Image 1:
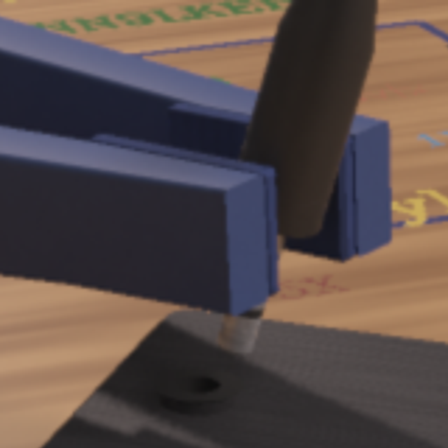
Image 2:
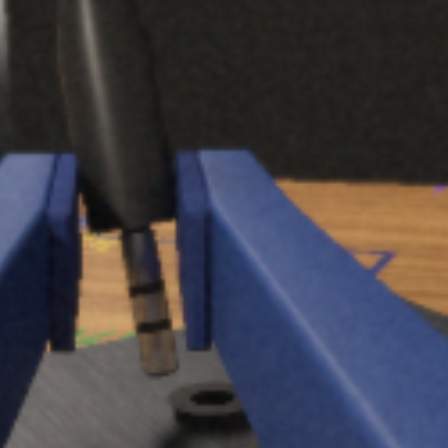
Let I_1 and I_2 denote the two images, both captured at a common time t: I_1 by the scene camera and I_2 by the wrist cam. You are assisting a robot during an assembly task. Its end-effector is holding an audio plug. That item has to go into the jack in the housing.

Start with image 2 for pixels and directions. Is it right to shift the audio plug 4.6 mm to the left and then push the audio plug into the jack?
Not yet. That move goes the wrong way. Tilt the audio plug's top 7.5° to the right and 12.0° toward the viewer, pivoting on its leading end. Shift the audio plug 4.6 mm to the right. Then slide it straight in.

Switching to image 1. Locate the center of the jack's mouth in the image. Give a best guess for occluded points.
x=198, y=385

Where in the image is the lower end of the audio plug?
x=233, y=349

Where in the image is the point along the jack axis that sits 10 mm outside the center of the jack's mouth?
x=200, y=285

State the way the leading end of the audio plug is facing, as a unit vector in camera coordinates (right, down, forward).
[-0.24, 0.82, 0.53]

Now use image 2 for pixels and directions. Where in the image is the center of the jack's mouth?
x=212, y=398

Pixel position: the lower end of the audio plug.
x=162, y=375

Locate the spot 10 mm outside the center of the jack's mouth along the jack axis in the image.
x=207, y=294

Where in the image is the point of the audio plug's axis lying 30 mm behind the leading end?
x=106, y=62

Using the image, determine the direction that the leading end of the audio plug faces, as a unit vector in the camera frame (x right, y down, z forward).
[0.18, 0.98, -0.10]

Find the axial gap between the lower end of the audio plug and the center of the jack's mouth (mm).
2.3 mm

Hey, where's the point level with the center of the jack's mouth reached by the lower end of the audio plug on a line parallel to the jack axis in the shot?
x=163, y=399

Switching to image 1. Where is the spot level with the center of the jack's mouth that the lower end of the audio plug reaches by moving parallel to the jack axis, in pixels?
x=232, y=372
